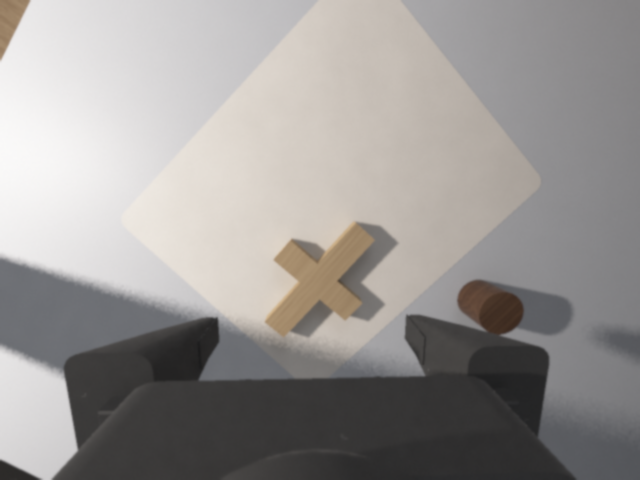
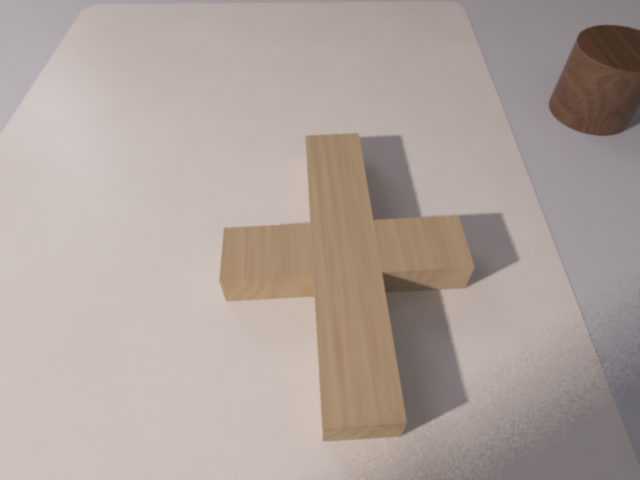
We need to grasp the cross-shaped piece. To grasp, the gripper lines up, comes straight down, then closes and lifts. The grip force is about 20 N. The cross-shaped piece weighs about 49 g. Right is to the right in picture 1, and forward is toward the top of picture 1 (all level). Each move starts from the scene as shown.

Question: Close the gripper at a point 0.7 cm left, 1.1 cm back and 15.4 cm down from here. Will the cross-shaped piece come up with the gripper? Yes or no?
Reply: No

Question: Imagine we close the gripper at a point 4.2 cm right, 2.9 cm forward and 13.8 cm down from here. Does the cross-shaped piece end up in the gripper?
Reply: No.

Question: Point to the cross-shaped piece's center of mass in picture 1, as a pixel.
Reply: (318, 279)

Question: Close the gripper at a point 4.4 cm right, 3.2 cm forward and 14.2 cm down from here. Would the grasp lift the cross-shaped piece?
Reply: No.

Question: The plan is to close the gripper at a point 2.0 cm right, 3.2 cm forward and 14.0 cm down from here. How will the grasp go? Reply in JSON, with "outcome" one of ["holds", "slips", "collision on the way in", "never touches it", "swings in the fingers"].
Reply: {"outcome": "slips"}

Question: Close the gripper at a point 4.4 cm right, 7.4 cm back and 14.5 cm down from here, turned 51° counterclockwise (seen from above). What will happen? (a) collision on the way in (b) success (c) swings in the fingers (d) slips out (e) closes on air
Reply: e

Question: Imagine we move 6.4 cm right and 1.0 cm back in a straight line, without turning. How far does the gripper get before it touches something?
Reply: All the way

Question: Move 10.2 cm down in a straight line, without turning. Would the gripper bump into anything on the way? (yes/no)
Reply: no

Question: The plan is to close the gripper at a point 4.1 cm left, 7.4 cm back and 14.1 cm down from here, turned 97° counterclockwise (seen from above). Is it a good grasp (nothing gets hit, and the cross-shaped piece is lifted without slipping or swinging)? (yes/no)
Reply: no
